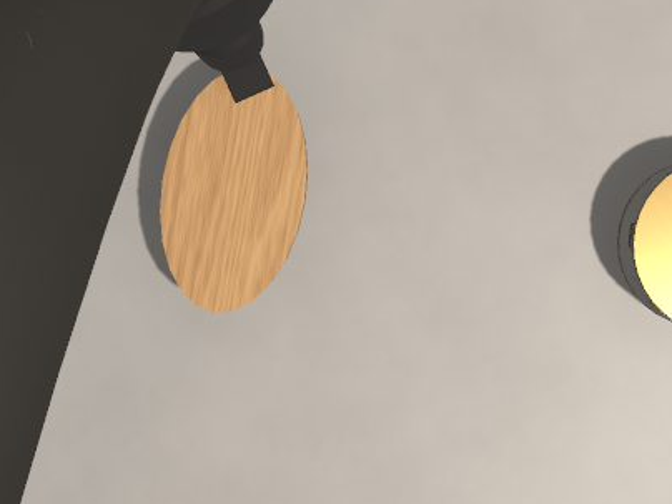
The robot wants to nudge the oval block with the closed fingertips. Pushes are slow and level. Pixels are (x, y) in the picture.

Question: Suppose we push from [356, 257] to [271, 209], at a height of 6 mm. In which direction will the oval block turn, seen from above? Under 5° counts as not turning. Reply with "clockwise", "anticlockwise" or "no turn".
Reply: no turn
